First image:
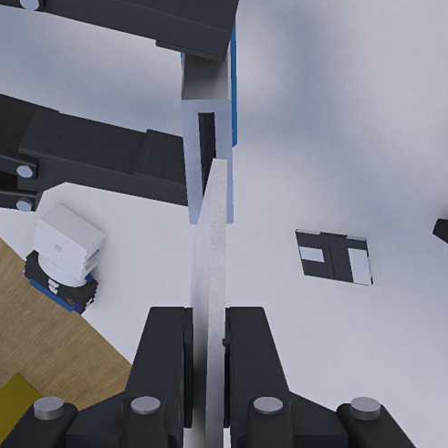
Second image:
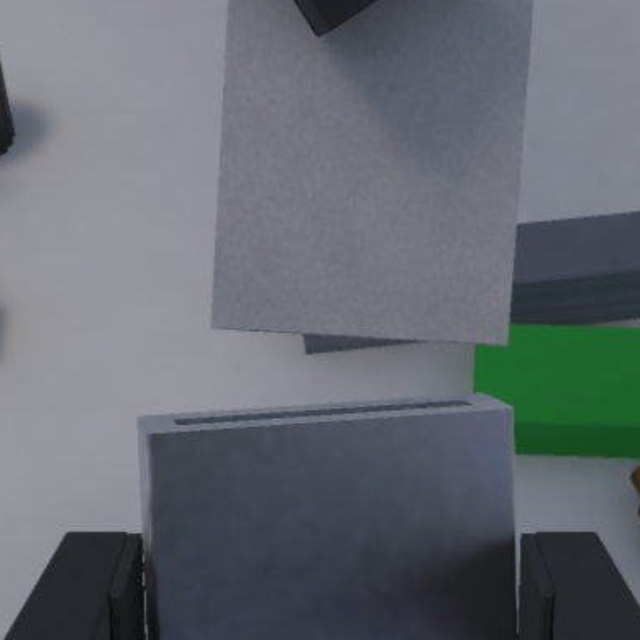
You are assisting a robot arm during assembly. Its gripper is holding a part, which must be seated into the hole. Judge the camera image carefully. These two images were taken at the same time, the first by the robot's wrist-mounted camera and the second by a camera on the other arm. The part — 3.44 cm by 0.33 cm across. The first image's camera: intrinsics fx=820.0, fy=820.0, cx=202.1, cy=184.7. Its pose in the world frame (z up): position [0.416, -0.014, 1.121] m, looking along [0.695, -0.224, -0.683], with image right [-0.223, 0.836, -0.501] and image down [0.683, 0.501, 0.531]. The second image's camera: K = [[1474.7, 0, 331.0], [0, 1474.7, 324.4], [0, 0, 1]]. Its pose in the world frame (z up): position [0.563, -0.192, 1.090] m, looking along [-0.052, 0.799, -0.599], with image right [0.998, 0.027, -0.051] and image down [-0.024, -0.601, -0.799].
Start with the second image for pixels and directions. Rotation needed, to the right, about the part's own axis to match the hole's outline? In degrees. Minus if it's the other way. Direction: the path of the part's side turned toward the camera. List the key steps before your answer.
Across its tip, its midline runs from [211, 327] to [505, 344]
Matched to the hole, that would run from [212, 330] to [498, 340]
So it's rolled about 11° to the left
Final answer: 11
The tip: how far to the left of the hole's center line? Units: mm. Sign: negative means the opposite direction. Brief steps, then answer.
Tip at [358, 335], hole at [324, 412]
Gap along the axis ≈ 8.8 mm
Pushed straight in, it lands at [360, 409]
Its miss has a component of 36.5 px to the right
Scale that way ≈ 8.55 px/mm
Offset = 36.5 / 8.55 = 4.3 mm
Final answer: -4.3
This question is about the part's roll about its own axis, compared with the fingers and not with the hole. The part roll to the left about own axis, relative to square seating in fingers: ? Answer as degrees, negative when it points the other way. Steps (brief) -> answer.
Across its tip, its midline runs from [211, 327] to [505, 344]
Square in the fingers, that would run from [211, 330] to [500, 341]
So it's rolled about 9° to the left
Final answer: 9
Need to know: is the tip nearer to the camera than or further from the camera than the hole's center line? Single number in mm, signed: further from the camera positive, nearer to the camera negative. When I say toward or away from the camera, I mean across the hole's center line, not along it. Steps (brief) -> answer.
The second image: tip at [358, 335], hole at [324, 412]
The first image: tip at [208, 204], hole at [208, 166]
Let g be the gap along the axis, d the offset away from the second image's camera, and s the offset to the right in the second image
s ≈ 4.3 mm
In the second image it looks 8.8 mm out along the axis: 0.98 g + 0.18 d = 8.8
In the first image it looks 0.1 mm across the axis (right is positive): 0.98 d - 0.18 s = 0.1
Solving: g = 8.8 mm, d = 0.9 mm
Final answer: 0.9
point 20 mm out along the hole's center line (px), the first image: [208, 226]
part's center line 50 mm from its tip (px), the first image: [202, 395]
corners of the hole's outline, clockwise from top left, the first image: [198, 112], [214, 112], [218, 214], [203, 214]
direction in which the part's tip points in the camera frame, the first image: [0.03, -0.77, 0.64]
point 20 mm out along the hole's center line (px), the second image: [319, 241]
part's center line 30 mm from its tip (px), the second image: [375, 75]
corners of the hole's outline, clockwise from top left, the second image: [173, 419], [462, 399], [472, 405], [177, 425]
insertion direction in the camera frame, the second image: [0.03, 0.99, 0.12]
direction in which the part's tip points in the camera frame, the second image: [-0.06, 0.99, 0.12]
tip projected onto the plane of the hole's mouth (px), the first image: [209, 178]
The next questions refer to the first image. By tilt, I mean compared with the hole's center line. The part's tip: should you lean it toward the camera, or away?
away
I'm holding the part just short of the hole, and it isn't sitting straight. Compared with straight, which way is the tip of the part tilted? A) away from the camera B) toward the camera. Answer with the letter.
B
